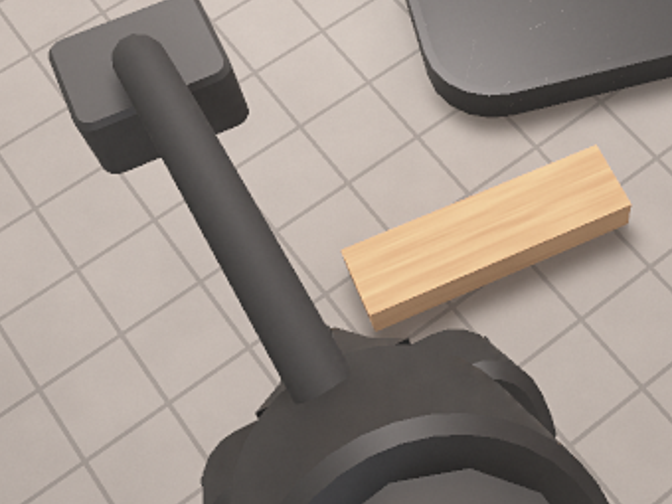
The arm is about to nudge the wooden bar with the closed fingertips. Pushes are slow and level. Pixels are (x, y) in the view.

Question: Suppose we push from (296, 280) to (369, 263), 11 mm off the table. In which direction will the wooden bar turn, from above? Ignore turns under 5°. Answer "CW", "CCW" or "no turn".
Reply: no turn
